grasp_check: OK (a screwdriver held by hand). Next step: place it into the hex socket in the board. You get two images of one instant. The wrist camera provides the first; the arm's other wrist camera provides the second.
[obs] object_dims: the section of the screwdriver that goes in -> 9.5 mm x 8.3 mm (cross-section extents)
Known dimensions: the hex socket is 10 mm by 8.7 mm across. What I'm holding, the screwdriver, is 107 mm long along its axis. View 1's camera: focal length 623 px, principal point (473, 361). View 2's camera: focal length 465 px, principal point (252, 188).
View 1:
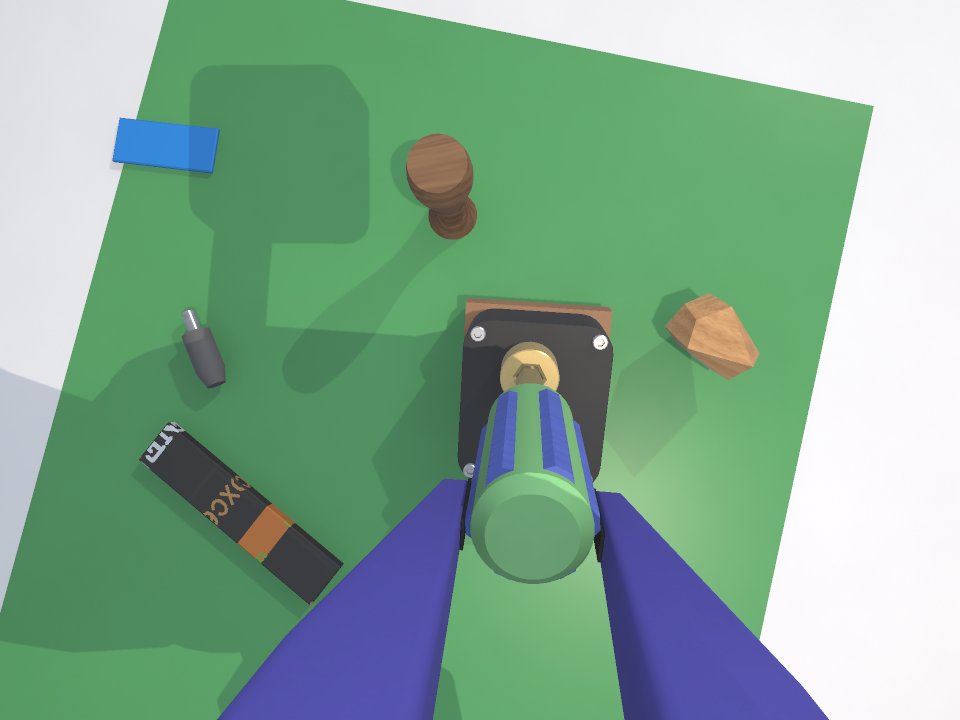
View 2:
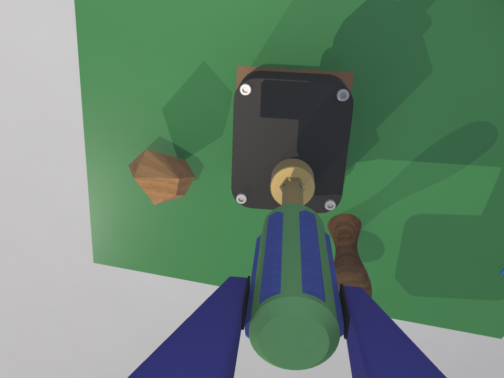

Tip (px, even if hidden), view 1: (529, 379)
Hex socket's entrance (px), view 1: (529, 378)
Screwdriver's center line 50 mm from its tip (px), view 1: (530, 430)
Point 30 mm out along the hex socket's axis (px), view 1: (530, 405)
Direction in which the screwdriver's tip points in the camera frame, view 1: [0.08, -0.26, 0.96]
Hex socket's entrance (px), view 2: (292, 187)
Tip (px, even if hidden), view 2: (292, 188)
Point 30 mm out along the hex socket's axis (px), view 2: (292, 214)
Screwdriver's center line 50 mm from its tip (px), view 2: (293, 238)
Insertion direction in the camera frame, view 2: [0.08, -0.37, 0.92]
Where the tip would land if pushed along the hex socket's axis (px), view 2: (292, 187)
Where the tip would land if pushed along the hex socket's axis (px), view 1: (529, 378)
